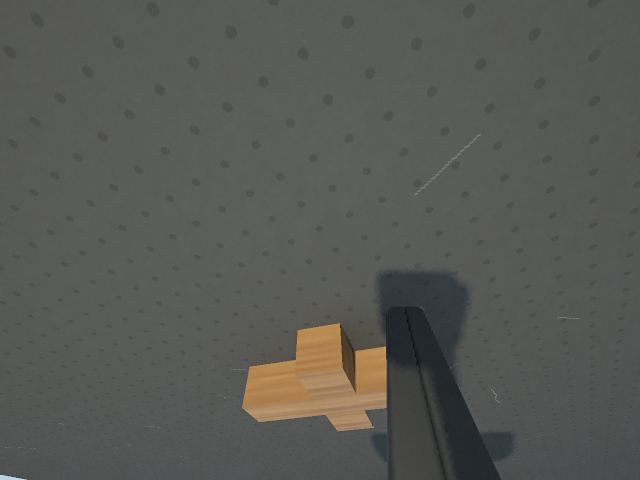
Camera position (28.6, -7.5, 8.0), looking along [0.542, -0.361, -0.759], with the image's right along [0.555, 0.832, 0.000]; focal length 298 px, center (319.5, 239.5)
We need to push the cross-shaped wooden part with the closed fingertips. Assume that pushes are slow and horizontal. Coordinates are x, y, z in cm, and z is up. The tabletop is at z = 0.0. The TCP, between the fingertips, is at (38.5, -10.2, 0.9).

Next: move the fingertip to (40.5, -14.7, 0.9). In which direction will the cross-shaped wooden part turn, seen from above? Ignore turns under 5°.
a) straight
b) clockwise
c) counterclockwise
c

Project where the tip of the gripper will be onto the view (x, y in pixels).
(333, 361)

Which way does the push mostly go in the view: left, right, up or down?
left

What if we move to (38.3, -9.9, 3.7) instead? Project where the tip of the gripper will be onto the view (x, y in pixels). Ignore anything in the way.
(427, 374)

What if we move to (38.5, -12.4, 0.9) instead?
(354, 326)

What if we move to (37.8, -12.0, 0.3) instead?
(351, 302)

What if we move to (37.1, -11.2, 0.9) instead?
(363, 300)
